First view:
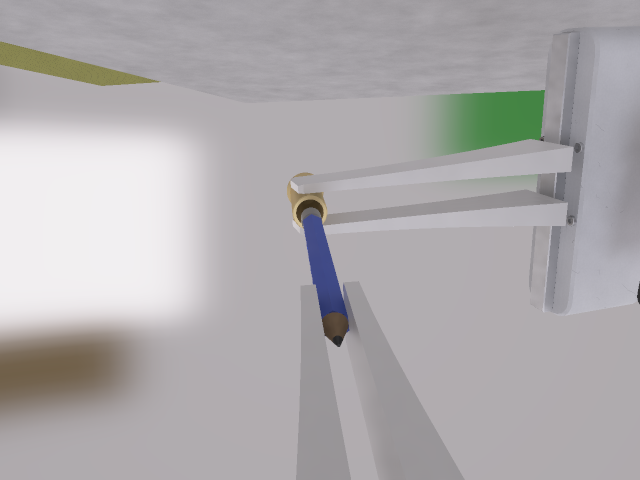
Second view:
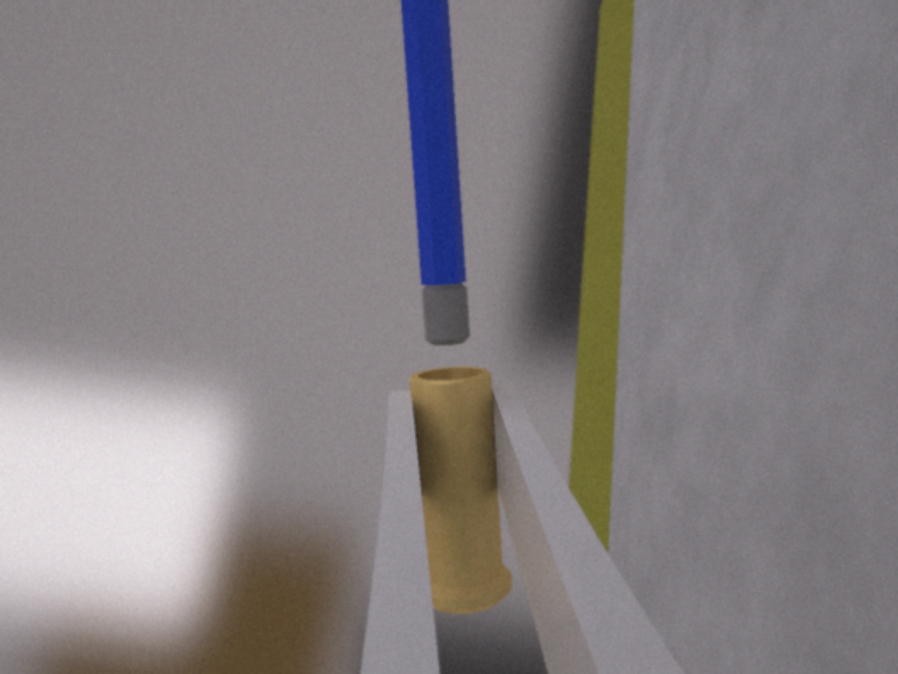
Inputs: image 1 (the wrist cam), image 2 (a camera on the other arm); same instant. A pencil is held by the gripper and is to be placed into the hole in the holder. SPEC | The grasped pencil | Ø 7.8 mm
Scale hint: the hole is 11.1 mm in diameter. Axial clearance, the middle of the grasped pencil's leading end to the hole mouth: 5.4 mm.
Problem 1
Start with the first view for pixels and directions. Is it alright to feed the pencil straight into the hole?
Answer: Yes. It's lined up and straight, so slide it straight in.
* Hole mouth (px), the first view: (309, 212)
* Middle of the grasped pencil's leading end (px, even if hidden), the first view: (310, 216)
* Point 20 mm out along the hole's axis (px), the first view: (313, 227)
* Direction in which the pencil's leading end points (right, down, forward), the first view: [-0.08, -0.31, 0.95]
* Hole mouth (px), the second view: (449, 373)
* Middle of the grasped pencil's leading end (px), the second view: (447, 343)
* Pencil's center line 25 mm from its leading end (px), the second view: (437, 195)
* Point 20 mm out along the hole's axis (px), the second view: (442, 257)
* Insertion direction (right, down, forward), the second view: [0.07, 0.99, 0.13]
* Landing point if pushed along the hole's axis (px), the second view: (449, 373)
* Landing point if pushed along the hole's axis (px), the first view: (309, 212)
